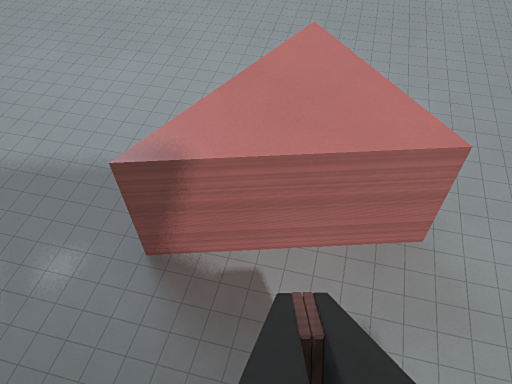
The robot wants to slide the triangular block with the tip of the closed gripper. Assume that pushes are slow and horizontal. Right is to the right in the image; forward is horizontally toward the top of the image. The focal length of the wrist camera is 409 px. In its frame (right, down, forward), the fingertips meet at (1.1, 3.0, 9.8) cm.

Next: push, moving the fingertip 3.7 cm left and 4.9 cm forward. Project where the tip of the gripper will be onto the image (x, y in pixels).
(173, 168)

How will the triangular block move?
It slides, and turns clockwise by about 25° (seen from above).

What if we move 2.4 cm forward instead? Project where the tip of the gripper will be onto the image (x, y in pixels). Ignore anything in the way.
(295, 231)

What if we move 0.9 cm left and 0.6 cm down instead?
(265, 325)

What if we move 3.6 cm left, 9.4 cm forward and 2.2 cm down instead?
(198, 130)

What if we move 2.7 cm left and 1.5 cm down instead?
(197, 340)

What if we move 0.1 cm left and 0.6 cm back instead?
(301, 338)
